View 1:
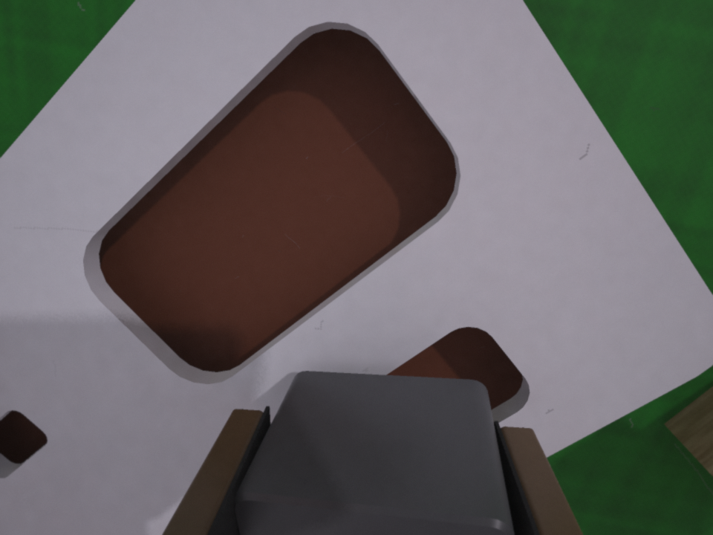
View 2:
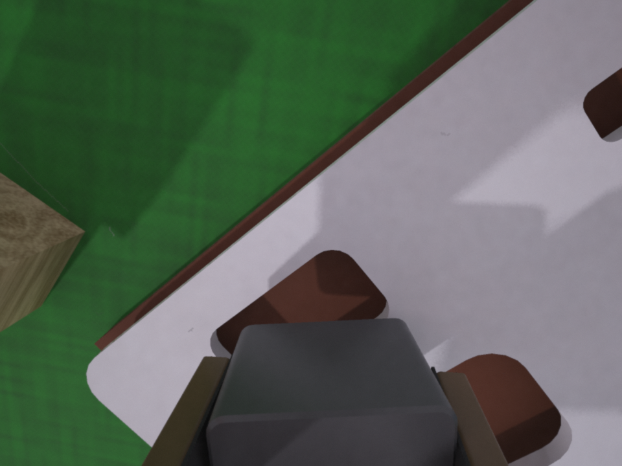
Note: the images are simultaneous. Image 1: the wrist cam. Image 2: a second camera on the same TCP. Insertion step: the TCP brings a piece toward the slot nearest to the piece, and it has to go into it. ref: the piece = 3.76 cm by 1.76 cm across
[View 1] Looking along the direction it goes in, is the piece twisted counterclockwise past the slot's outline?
No.

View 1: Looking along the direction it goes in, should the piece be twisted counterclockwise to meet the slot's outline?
Yes.

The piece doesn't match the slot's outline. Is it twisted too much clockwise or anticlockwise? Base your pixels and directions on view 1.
clockwise

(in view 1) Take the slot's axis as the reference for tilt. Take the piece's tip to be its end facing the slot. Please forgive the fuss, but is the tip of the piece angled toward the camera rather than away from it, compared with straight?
Yes

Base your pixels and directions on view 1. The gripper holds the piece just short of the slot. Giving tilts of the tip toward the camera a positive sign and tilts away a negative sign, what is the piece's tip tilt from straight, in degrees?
+4°

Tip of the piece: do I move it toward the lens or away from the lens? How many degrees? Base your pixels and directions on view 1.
Away from the lens, 4°

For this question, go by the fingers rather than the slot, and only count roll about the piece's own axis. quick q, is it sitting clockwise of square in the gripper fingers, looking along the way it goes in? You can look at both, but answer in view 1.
no

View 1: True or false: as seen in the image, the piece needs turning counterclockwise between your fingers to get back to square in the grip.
False

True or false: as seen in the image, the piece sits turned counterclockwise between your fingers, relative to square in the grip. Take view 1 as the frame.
True

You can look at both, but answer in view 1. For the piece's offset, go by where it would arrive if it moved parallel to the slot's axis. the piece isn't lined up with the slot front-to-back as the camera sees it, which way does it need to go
back, away from the camera

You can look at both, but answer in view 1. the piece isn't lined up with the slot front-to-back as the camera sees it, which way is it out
forward, toward the camera

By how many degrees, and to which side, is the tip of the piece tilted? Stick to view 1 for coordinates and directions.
5° to the right

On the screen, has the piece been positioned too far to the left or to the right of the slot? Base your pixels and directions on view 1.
It has been positioned too far to the left.

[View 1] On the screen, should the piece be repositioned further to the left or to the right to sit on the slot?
It should be repositioned further to the right.
